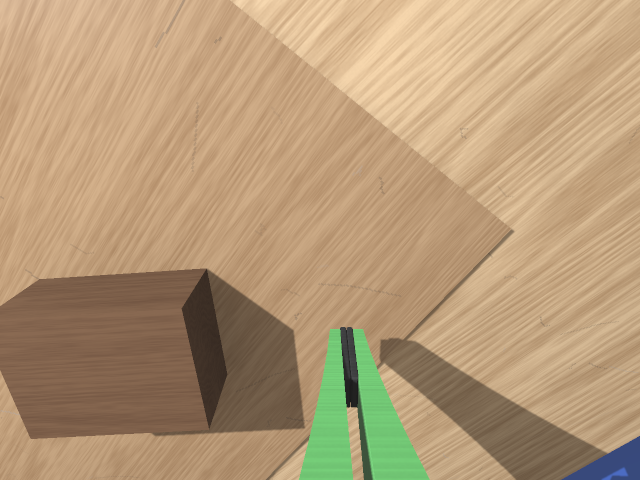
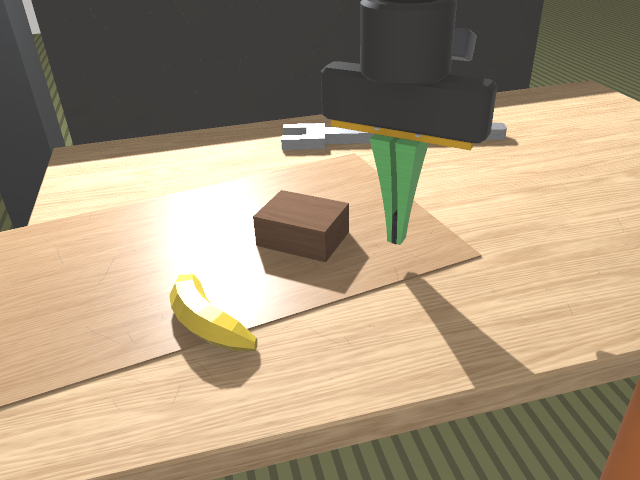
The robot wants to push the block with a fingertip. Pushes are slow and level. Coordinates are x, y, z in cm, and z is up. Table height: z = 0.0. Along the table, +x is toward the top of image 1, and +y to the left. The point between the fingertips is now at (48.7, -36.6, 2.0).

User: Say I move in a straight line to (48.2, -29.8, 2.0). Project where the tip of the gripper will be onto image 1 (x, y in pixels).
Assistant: (177, 351)

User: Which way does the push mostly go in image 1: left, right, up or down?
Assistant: left

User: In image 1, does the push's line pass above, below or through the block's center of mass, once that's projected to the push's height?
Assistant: Through it

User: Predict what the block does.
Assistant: It slides along with almost no turn.
